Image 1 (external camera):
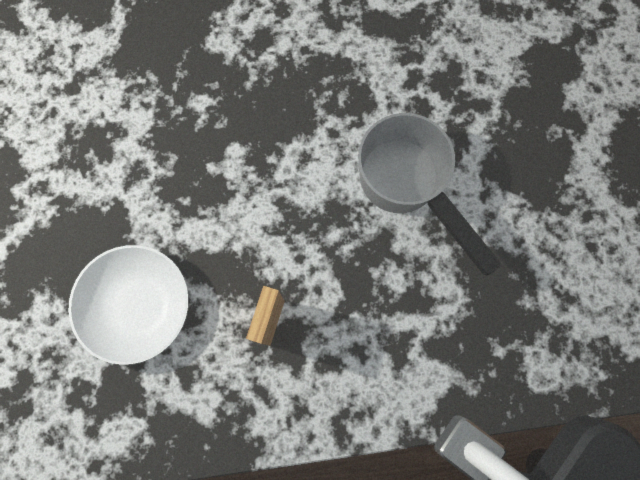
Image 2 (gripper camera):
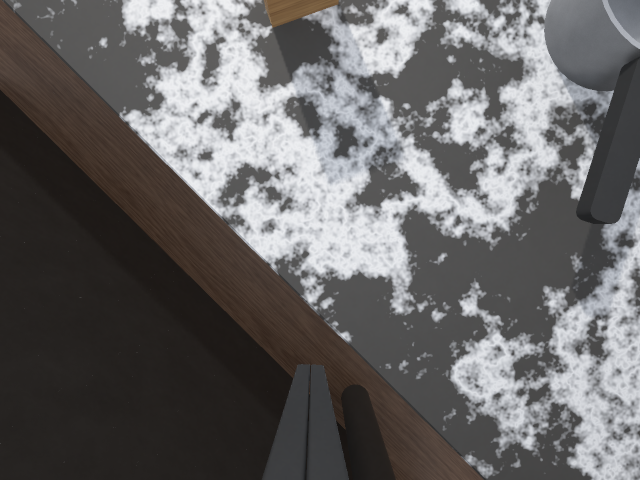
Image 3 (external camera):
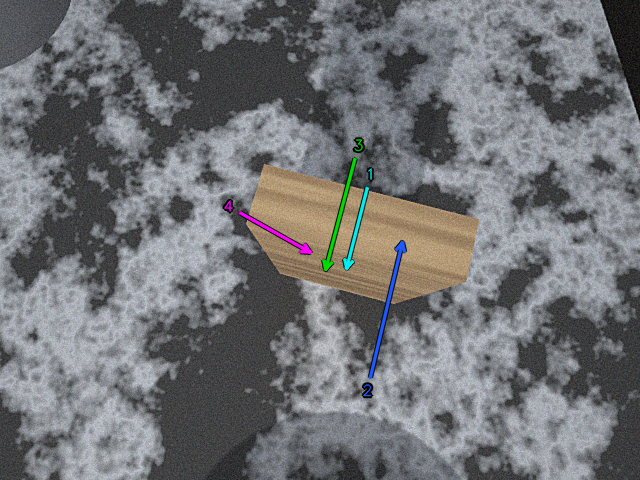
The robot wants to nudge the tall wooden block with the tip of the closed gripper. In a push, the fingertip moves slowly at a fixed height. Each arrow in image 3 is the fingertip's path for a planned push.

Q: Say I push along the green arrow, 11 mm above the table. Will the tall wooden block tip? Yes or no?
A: No
